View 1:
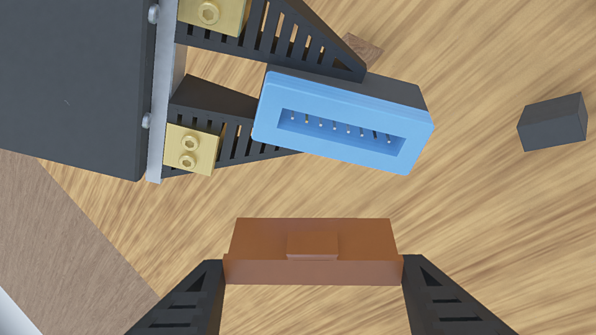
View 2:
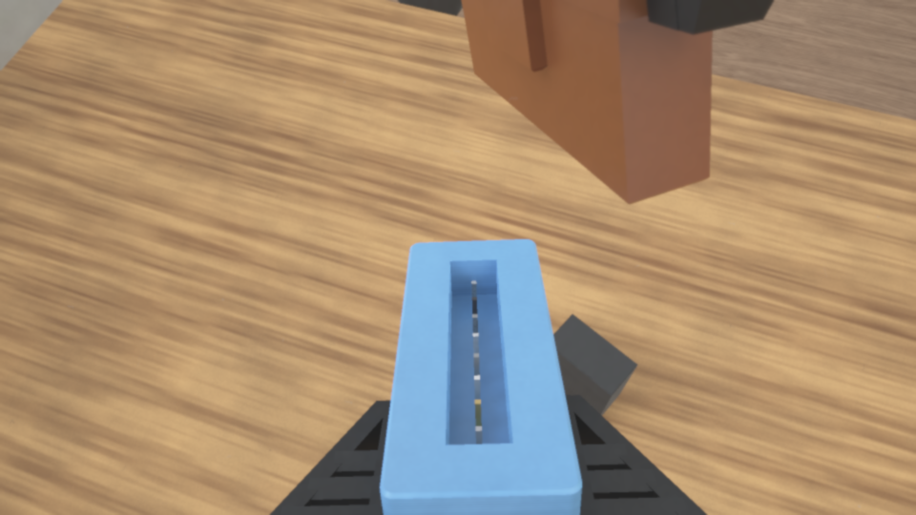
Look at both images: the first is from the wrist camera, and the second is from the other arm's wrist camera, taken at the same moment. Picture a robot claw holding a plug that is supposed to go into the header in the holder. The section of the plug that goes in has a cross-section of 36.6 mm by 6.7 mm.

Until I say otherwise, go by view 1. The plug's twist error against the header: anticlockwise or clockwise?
The twist error is anticlockwise.
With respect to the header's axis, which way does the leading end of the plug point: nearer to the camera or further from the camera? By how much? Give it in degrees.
Further, 9 degrees
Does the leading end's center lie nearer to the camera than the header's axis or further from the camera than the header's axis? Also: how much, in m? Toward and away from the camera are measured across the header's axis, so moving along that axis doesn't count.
Further, 0.007 m
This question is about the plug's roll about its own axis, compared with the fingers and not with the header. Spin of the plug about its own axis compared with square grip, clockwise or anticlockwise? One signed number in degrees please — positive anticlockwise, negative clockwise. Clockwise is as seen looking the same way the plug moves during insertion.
-1
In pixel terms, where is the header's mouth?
(341, 133)
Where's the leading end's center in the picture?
(312, 228)
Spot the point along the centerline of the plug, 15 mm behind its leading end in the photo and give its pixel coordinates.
(312, 271)
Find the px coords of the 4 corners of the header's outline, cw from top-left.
(282, 107), (406, 138), (396, 156), (276, 128)
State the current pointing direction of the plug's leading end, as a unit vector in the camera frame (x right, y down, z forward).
[0.03, -0.50, 0.86]
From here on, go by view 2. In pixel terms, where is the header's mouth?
(475, 335)
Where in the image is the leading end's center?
(565, 116)
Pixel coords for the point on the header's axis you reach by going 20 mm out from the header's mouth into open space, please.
(470, 191)
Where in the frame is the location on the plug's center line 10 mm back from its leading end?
(554, 10)
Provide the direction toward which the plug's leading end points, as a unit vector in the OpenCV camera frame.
[0.18, 0.82, 0.54]
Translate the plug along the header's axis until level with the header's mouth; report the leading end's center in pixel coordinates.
(555, 363)
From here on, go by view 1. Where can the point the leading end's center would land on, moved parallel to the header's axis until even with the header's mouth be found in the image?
(312, 153)
